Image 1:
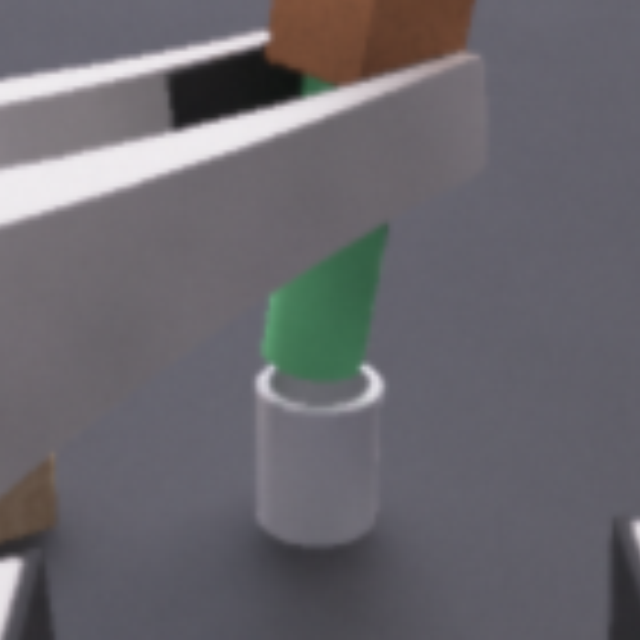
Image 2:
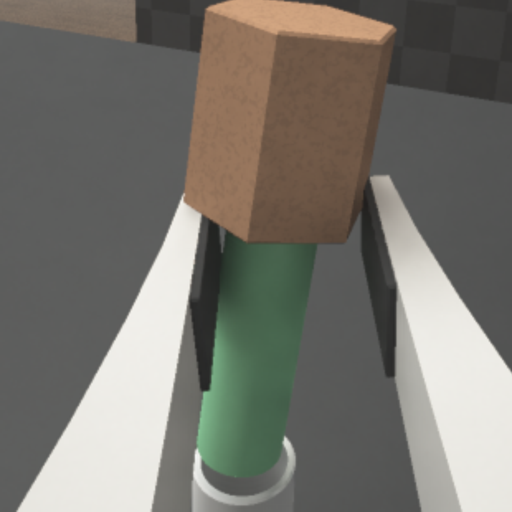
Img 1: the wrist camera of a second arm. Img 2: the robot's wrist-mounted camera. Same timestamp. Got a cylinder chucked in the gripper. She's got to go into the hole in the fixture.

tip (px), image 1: (313, 356)
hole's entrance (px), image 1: (319, 381)
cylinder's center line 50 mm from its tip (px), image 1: (369, 24)
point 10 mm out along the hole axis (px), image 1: (321, 319)
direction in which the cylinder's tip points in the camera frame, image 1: [-0.18, 0.87, 0.45]
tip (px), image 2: (239, 444)
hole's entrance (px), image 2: (244, 459)
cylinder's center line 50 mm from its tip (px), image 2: (281, 177)
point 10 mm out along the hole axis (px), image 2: (245, 414)
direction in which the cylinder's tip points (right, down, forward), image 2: [-0.16, 0.95, 0.26]
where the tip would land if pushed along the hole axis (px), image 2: (239, 462)
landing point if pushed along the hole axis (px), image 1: (312, 381)
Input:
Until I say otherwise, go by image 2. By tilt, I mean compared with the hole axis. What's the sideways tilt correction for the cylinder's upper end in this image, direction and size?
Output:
Left, 6°
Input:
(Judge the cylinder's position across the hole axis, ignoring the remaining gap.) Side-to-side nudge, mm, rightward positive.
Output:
0.9 mm
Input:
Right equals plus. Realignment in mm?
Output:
0.9 mm
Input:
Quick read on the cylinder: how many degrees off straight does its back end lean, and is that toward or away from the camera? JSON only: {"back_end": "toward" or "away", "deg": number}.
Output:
{"back_end": "away", "deg": 4}
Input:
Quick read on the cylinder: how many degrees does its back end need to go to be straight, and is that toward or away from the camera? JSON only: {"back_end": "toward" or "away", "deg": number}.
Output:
{"back_end": "toward", "deg": 4}
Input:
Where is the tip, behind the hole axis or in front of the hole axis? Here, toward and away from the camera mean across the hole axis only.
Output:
in front
